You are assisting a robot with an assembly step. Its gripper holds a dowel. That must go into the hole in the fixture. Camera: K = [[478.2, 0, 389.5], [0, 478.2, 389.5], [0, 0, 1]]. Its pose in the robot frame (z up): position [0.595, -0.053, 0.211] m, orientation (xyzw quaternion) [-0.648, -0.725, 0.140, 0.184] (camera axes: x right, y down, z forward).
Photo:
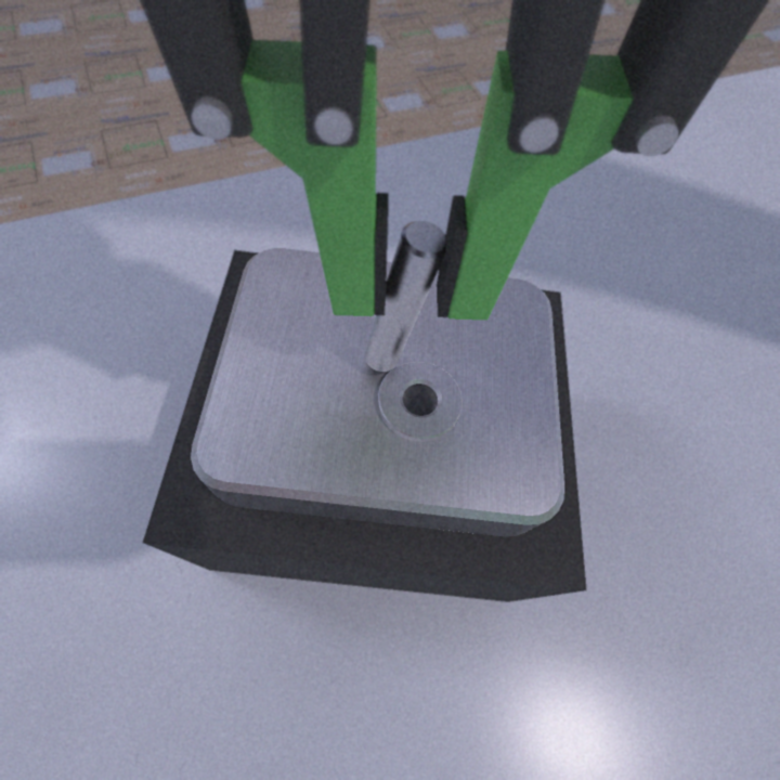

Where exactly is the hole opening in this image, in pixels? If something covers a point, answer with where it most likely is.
(420, 397)

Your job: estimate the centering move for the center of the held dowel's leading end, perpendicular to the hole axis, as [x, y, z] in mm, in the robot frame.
[9.8, 11.7, 0.0]

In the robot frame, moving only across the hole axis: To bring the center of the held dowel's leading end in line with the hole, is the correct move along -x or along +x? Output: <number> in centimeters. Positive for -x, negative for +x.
-0.98

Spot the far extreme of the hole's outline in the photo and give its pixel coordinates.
(423, 382)

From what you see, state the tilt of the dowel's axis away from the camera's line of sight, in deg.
31.5°

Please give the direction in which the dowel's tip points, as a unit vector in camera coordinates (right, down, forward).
[-0.20, 0.43, 0.88]

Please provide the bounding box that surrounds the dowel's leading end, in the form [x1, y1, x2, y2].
[366, 345, 394, 370]

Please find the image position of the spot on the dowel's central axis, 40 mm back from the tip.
(417, 258)

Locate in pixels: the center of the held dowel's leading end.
(380, 357)

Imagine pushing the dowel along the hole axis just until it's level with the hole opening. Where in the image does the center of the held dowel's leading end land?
(380, 360)

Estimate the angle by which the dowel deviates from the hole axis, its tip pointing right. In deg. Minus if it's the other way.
-6.5

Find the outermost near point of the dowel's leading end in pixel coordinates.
(377, 369)

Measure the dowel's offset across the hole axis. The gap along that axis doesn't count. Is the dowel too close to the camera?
No.

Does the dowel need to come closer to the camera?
Yes.

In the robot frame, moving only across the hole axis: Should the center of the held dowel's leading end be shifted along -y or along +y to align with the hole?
+y

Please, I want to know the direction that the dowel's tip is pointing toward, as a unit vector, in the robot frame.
[0.01, -0.11, -0.99]

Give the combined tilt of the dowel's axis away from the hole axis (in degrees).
6.6°
